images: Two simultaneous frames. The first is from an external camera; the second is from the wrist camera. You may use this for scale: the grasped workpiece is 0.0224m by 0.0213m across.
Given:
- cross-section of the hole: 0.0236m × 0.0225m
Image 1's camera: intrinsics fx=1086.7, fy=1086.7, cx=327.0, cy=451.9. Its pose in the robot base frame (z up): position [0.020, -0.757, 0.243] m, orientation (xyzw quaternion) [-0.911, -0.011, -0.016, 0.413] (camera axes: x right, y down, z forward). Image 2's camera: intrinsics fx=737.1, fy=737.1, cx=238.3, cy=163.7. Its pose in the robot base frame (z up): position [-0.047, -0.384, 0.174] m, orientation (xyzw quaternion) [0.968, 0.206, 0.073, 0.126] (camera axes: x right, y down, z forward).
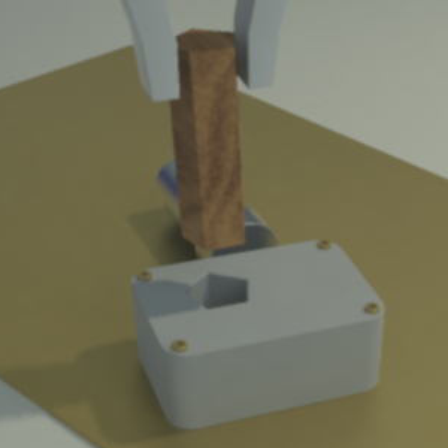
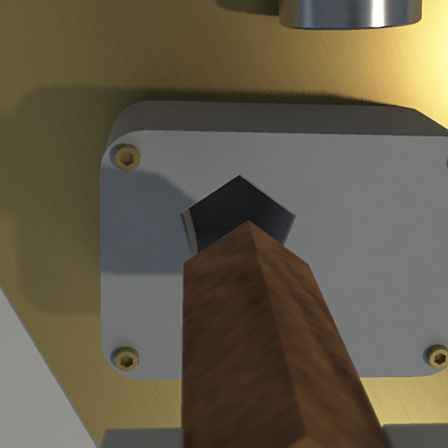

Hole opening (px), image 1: (218, 290)
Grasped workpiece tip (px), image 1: (216, 234)
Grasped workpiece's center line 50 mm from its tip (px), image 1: (206, 89)
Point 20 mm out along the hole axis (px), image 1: (217, 240)
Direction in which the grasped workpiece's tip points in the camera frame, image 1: [0.00, 0.78, 0.63]
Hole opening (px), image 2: (236, 232)
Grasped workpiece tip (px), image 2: (245, 282)
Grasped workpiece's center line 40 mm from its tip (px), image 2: (269, 403)
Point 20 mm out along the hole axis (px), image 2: (246, 272)
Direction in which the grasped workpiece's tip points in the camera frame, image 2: [-0.07, -0.23, 0.97]
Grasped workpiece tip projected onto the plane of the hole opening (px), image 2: (234, 236)
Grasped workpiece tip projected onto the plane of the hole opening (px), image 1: (218, 291)
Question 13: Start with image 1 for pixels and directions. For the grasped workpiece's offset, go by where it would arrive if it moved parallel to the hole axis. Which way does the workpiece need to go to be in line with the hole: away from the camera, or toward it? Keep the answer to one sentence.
It needs to go away from the camera.
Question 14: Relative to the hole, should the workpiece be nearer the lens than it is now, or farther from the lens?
Farther
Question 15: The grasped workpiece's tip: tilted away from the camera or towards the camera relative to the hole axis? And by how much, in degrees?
Towards, 2 degrees
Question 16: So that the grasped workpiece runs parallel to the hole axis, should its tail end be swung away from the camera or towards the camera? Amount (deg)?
Towards, 2 degrees
